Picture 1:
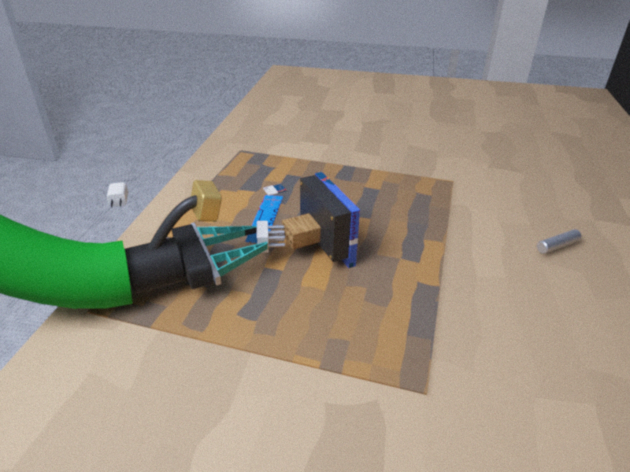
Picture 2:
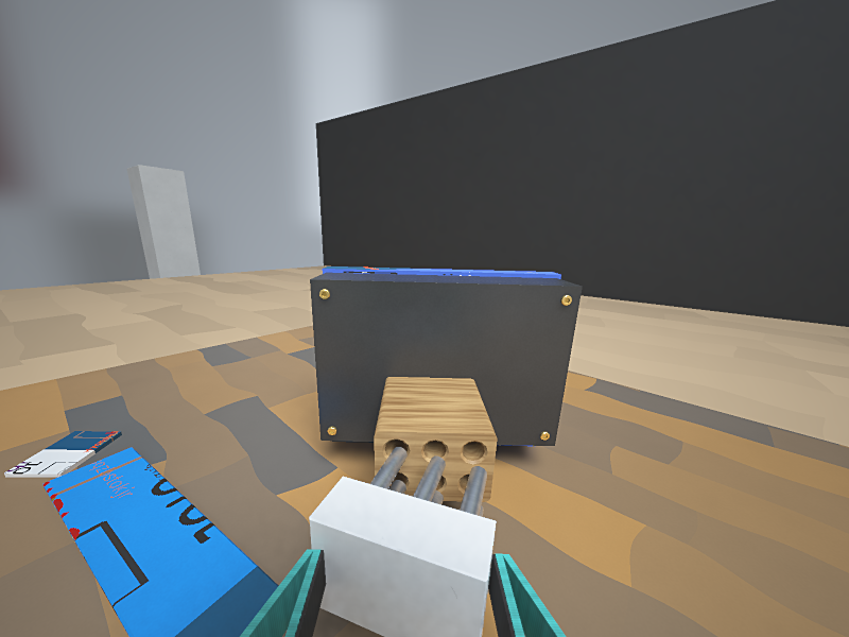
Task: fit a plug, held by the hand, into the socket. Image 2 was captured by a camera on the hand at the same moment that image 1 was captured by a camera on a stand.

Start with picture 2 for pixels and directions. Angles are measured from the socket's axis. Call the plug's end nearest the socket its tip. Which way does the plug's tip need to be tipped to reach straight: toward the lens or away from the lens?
Toward the lens, by 3°.

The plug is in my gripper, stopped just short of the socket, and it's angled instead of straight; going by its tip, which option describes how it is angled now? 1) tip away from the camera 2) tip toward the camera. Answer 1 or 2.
1

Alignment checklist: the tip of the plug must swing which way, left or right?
left

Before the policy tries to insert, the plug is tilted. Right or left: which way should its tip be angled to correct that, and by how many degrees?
Left, 19 degrees
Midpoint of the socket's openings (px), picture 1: (287, 234)
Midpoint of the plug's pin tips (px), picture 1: (284, 235)
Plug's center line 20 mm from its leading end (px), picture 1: (269, 236)
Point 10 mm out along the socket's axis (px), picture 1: (280, 236)
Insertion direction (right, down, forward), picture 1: [0.90, -0.24, 0.35]
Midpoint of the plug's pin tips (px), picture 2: (436, 480)
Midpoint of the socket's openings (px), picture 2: (434, 468)
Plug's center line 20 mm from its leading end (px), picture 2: (414, 534)
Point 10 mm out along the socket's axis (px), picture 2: (436, 492)
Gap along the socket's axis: 5.0 mm
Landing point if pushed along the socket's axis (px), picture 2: (436, 468)
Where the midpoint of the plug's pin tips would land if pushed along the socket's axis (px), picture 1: (287, 235)
